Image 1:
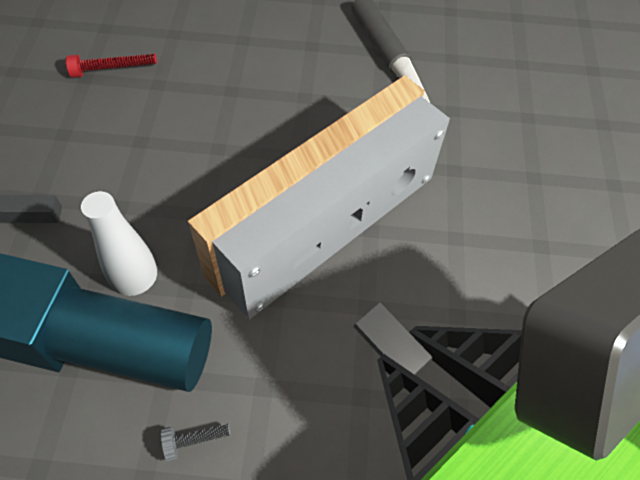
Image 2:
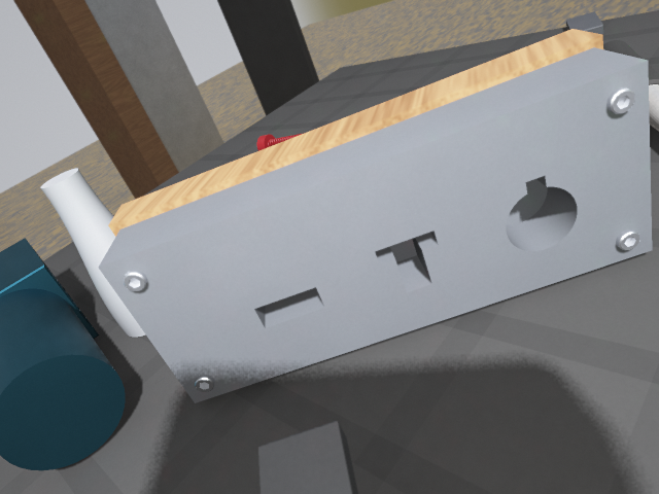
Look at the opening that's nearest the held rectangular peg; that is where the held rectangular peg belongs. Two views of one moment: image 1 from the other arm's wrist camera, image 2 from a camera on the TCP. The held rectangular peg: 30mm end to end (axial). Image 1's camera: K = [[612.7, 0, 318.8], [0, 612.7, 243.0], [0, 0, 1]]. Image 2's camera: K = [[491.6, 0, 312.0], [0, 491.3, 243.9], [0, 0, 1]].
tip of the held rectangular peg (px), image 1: x=365, y=313
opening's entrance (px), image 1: x=307, y=255
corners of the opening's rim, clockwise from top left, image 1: x=294, y=262, x=320, y=241, x=320, y=248, x=294, y=269
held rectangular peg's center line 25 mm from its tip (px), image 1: x=410, y=361
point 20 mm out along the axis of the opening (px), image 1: x=340, y=288
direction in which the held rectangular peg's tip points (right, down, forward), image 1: [-0.67, -0.71, 0.24]
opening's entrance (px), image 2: x=289, y=308
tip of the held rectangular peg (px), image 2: x=302, y=438
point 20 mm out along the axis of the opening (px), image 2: x=293, y=372
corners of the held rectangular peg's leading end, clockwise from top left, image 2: x=262, y=444, x=334, y=421, x=341, y=433, x=271, y=455
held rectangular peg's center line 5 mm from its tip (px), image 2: x=306, y=467
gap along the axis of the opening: 34.4 mm
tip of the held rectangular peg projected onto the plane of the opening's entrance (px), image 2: x=293, y=311
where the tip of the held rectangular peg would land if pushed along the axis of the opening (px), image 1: x=308, y=256

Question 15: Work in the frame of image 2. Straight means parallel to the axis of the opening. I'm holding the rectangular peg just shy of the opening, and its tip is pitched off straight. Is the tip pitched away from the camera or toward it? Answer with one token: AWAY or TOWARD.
TOWARD

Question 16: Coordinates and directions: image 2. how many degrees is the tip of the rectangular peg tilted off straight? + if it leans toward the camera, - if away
+7°

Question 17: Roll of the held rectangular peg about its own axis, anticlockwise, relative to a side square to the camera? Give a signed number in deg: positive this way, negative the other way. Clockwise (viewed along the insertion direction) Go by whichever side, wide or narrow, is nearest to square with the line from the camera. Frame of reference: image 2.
16

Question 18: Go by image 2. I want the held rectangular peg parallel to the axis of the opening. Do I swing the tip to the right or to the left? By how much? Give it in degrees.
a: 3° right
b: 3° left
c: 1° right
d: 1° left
a

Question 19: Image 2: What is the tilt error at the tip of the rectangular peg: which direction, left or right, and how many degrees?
Left, 3°

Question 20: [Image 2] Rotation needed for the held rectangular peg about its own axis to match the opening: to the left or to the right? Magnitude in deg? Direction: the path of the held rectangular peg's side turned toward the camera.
left, 1°

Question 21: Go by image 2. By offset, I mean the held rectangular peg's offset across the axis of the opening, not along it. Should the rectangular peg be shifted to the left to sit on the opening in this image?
Yes

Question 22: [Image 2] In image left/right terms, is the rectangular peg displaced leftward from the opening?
No

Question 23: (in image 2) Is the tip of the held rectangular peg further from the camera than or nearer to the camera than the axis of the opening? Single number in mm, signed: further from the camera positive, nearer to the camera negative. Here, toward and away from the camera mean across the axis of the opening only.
0.9
